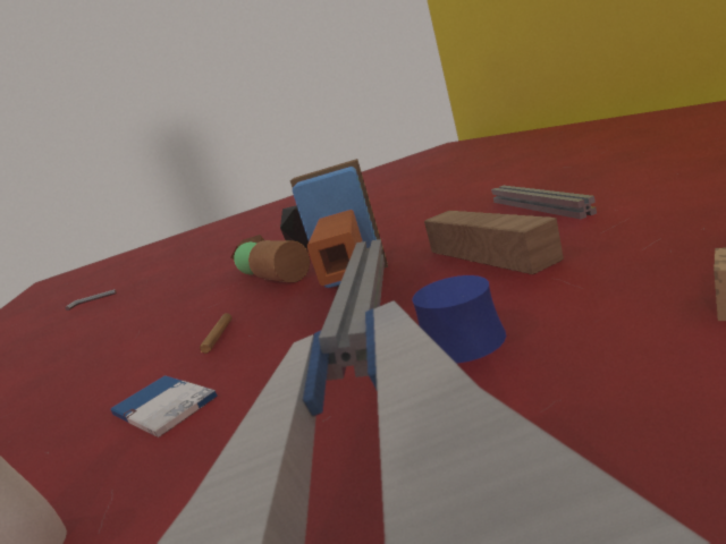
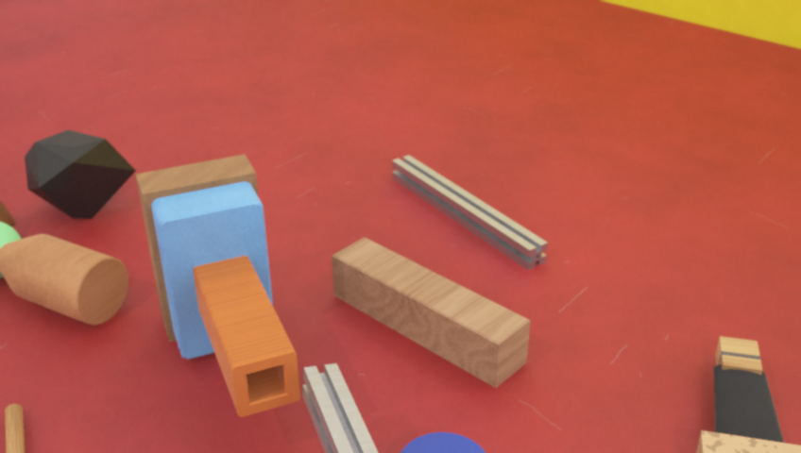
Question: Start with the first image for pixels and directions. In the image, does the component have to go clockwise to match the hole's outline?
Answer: No.
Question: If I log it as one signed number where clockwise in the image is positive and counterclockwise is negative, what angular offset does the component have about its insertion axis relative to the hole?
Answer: 7°
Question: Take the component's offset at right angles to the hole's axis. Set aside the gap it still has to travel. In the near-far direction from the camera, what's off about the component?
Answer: It's too near the camera.
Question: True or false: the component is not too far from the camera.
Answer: True
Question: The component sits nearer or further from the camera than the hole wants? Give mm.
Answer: Nearer, 4.6 mm.
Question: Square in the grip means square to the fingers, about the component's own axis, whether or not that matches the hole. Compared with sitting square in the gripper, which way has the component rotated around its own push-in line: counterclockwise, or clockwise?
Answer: It has rotated clockwise, by 15 degrees.
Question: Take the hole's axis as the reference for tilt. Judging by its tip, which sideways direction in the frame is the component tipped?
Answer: Right
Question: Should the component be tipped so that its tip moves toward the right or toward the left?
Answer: Its tip should move toward the left.
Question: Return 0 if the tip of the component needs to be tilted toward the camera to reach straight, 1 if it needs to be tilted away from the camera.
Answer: 0
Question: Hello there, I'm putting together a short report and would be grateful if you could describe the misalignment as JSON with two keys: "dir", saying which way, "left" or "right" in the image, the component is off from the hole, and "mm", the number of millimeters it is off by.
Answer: {"dir": "right", "mm": 14.5}
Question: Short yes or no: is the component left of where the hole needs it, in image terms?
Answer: No
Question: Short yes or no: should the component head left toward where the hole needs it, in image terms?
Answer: Yes
